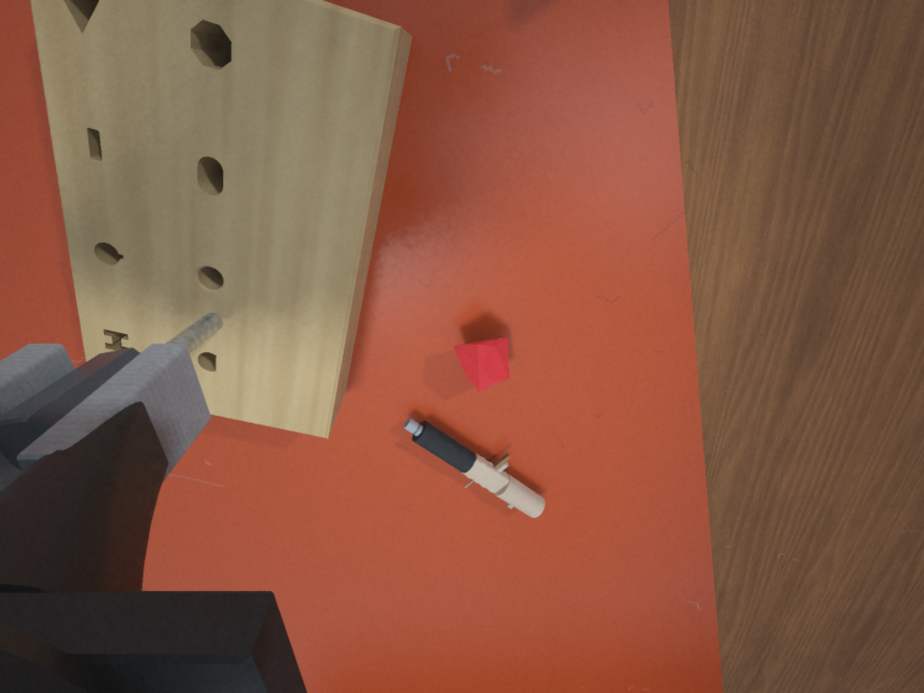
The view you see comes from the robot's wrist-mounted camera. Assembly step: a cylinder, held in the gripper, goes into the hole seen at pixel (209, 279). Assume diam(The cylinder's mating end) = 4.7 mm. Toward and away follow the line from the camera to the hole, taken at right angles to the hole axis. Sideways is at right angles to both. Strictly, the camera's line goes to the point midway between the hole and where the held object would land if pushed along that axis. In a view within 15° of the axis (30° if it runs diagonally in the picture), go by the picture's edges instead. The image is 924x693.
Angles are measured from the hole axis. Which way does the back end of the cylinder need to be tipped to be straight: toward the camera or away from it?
The back end needs to be tipped toward the camera.
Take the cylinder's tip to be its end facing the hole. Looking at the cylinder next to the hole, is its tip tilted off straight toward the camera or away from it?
Its tip is tilted off toward the camera.
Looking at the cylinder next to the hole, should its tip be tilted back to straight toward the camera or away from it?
Its tip should be tilted back away from the camera.
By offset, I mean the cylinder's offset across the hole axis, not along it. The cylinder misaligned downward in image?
Yes
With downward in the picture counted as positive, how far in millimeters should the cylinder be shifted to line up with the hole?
-7 mm
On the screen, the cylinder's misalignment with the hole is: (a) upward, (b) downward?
(b) downward
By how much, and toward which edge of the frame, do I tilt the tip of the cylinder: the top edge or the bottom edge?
4° toward the top edge
